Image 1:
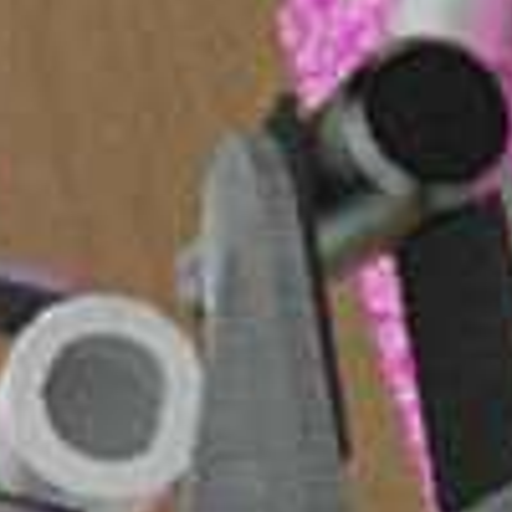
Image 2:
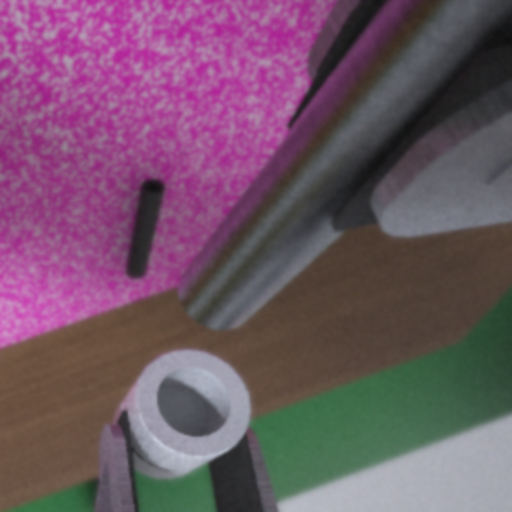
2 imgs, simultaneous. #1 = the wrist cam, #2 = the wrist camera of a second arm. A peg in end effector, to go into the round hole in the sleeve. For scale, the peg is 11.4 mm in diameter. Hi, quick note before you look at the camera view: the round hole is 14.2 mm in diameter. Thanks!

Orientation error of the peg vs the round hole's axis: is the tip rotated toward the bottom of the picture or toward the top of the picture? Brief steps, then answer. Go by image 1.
Tip at (234, 277)
50 mm back along its center line: (420, 127)
If it were straight, that would be at (404, 52)
The difference has a component of 74.0 px toward the bottom of the picture
At about 14.39 px/mm, that's 74.0 / 14.39 = 5.1 mm
Its tail end leans asin(5.1 / 50) = 6° that way, so its tip points toward the top of the picture
Answer: Up

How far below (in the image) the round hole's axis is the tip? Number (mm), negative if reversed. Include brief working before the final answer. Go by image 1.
Tip at (234, 277), round hole at (107, 396)
Gap along the axis ≈ 28.1 mm
Pushed straight in, it lands at (176, 353)
Its miss has a component of 42.5 px toward the top of the picture
Scale that way ≈ 9.21 px/mm
Offset = 42.5 / 9.21 = 4.6 mm
Answer: -4.6

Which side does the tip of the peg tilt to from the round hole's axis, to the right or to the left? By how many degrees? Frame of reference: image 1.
0°

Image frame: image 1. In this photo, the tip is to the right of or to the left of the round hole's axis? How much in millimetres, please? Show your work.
Tip at (234, 277), round hole at (107, 396)
Gap along the axis ≈ 28.1 mm
Pushed straight in, it lands at (176, 353)
Its miss has a component of 72.3 px to the right
Scale that way ≈ 9.26 px/mm
Offset = 72.3 / 9.26 = 7.8 mm
Answer: Right, 7.8 mm
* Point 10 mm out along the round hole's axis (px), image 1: (122, 373)
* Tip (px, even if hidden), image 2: (212, 298)
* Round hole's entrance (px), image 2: (193, 401)
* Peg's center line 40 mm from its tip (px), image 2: (450, 36)
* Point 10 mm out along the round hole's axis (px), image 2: (212, 383)
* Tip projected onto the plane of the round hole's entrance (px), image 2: (159, 368)
